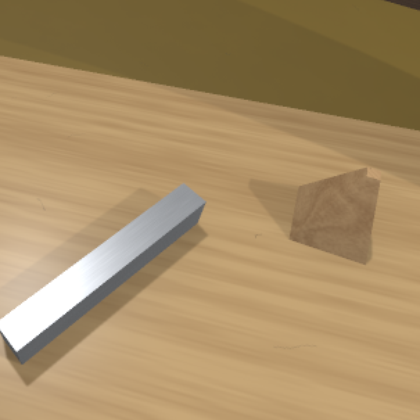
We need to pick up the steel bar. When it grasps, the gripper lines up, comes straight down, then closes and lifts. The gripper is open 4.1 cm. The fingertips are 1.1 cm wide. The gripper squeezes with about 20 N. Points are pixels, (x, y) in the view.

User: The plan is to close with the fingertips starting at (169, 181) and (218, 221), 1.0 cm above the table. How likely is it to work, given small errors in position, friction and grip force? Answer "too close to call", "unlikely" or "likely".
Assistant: too close to call
